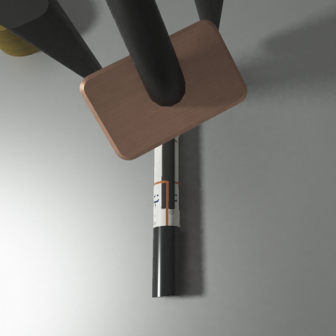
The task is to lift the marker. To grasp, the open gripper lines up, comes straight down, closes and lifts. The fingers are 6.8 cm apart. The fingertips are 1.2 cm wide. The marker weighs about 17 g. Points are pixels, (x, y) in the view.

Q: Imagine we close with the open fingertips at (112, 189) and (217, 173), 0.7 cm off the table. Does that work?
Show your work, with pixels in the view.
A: Way in: clear.
The fingers overlap it by 0.9 cm from their tips.
Width at the pads: 1.6 cm
Once gripped, the pads press on it about 5° from head-on.
Weight: about 17 g
Center of mass: (166, 181), 0.1 cm horizontally from the middle of where it's gripped
The pads can hold that.
Answer: Yes
